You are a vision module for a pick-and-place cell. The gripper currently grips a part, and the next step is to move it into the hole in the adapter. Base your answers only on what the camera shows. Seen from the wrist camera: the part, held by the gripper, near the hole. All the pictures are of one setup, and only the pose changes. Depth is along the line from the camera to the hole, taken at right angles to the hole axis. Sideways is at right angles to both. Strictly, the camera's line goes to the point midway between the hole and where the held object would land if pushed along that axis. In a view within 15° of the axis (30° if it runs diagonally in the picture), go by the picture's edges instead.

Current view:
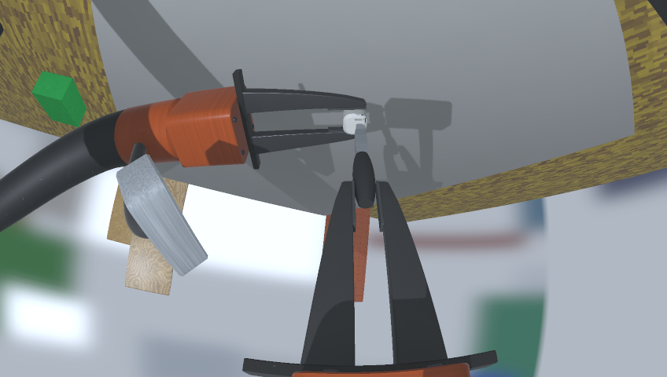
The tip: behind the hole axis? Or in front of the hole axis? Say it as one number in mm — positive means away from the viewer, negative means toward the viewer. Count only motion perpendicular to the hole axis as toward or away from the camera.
0.0
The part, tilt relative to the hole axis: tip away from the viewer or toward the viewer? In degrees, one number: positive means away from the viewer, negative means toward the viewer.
0.0
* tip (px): [358, 123]

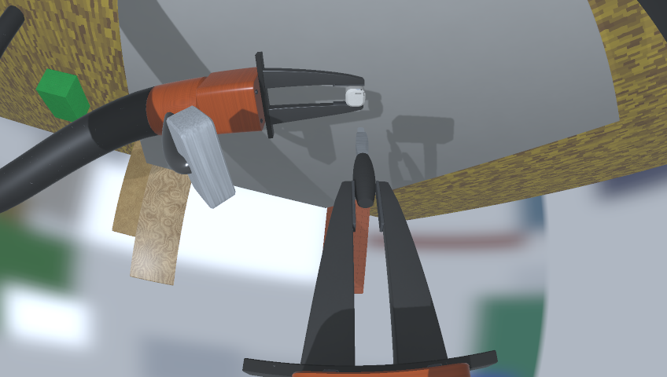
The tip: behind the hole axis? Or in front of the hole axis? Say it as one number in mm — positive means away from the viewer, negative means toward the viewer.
+0.8
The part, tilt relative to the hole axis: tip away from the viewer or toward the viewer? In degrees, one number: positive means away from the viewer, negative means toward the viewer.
+2.5
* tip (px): [360, 127]

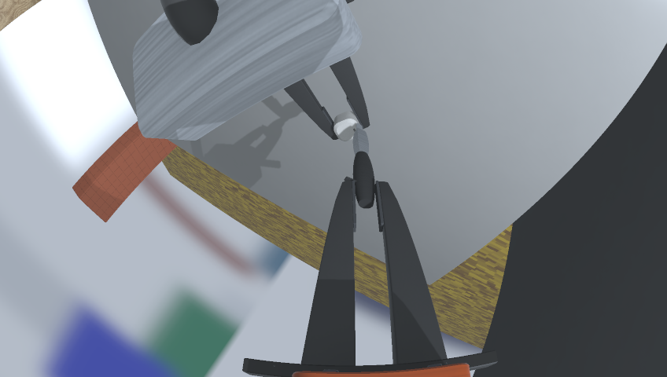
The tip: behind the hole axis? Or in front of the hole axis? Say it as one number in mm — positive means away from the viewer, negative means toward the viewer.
-7.3
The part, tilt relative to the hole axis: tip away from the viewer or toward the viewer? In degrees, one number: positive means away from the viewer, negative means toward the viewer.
0.0
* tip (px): [358, 123]

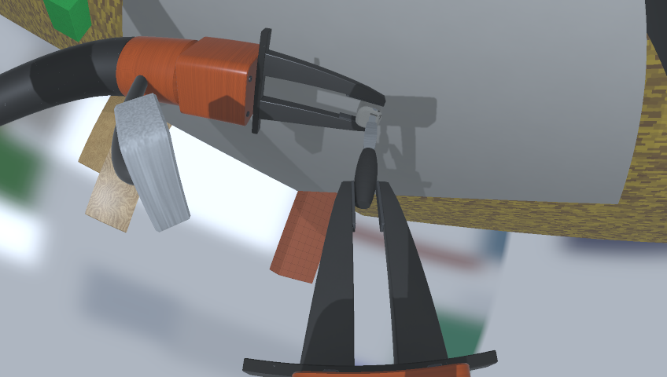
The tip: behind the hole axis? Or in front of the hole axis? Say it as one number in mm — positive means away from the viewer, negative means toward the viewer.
-1.9
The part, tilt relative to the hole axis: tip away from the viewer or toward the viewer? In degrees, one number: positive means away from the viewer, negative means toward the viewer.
-3.8
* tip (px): [372, 115]

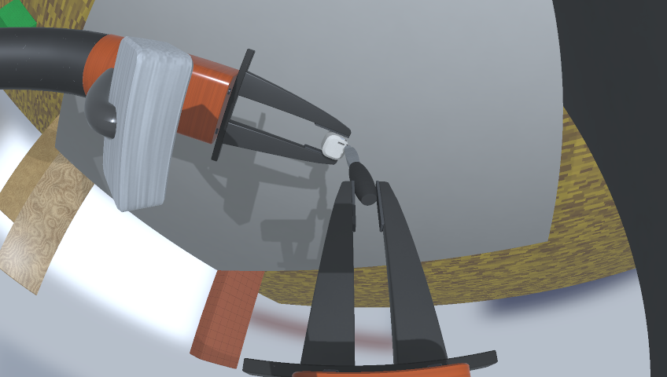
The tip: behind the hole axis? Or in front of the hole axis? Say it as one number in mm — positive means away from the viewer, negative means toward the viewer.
+2.7
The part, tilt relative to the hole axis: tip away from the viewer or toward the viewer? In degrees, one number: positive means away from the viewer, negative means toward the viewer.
-0.4
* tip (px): [347, 145]

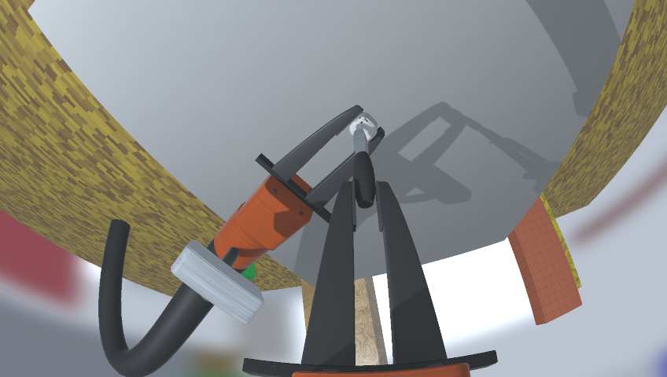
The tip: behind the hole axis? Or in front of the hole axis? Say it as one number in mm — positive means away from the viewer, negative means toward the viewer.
-0.5
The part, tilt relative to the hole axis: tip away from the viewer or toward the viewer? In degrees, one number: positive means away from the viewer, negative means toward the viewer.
-8.7
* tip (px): [358, 123]

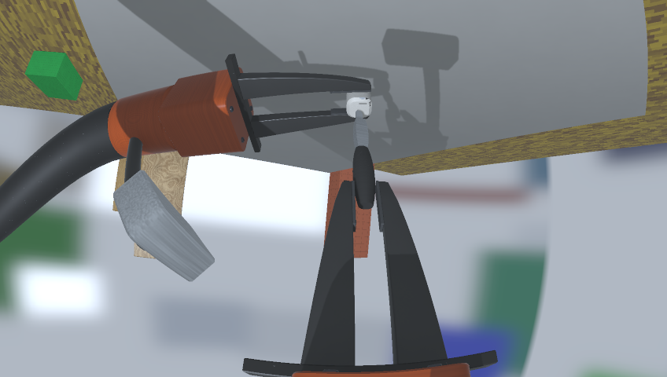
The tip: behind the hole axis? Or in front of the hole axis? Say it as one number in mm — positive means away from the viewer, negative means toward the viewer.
+4.5
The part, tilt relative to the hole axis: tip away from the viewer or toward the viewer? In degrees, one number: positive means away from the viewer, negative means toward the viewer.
+0.3
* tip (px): [358, 110]
